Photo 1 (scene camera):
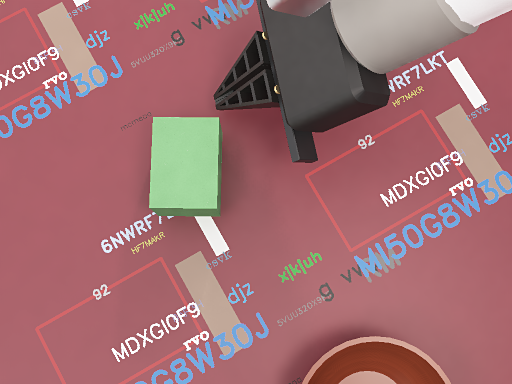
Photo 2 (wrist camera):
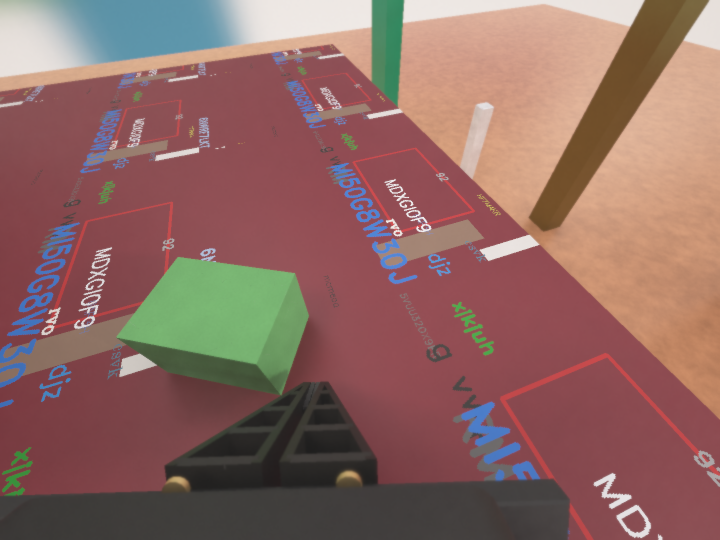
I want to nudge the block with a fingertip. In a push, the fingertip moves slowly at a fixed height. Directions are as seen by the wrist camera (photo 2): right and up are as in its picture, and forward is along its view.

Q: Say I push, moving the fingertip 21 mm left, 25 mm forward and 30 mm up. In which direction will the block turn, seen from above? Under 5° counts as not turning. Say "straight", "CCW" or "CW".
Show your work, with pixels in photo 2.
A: The push goes from [316, 386] to [282, 306].
In photo 2, it goes mostly up.
The center of mass is at [228, 324]. Projected to the push's height, it's at [233, 330].
The push's line passes right of the center of mass.
Pushing up, right of the center of mass, turns it counterclockwise.
Answer: CCW

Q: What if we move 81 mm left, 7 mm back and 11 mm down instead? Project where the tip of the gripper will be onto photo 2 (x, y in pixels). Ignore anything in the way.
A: [104, 423]
